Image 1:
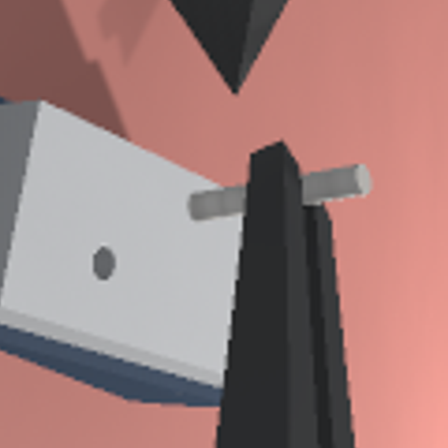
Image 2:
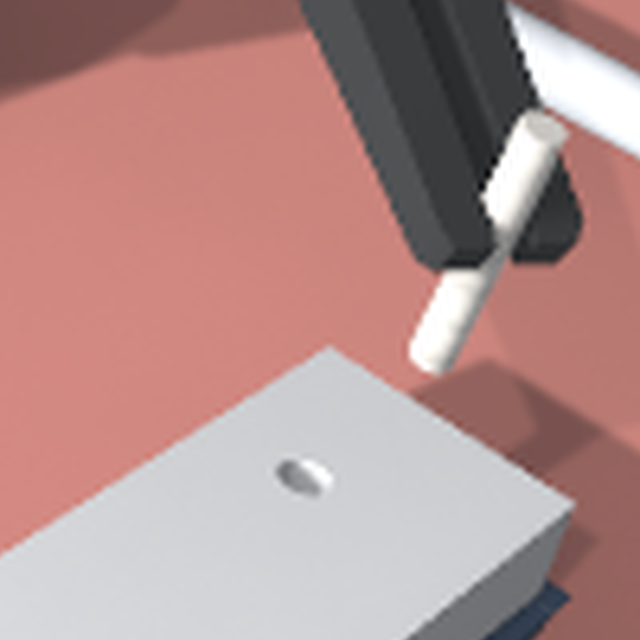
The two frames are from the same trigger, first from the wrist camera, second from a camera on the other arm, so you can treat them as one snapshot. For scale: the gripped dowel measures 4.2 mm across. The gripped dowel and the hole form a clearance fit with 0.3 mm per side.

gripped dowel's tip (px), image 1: (195, 207)
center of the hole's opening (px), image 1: (104, 263)
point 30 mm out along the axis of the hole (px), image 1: (272, 258)
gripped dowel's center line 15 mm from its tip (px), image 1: (287, 192)
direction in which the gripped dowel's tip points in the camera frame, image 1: [-0.87, 0.23, 0.44]
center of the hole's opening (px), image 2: (303, 477)
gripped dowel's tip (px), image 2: (431, 357)
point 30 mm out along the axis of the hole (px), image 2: (395, 208)
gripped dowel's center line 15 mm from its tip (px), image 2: (492, 231)
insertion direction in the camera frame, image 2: [-0.26, 0.80, 0.53]
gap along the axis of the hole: 17.3 mm
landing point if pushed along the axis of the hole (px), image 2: (376, 507)
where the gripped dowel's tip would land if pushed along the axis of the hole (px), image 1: (102, 212)
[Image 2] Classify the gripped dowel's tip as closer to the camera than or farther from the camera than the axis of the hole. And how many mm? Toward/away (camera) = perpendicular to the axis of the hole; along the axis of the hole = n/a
0.7 mm closer
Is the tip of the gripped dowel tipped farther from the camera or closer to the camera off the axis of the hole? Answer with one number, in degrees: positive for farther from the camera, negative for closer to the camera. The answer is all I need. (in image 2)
5
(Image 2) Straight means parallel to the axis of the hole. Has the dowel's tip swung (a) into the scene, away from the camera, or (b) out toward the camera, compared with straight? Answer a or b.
a
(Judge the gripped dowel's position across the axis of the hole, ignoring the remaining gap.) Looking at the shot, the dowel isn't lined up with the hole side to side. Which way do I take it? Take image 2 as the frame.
Left
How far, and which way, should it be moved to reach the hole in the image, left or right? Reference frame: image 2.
7.2 mm left
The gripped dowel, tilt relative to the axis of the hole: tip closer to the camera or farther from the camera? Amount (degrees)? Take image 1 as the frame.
4° closer
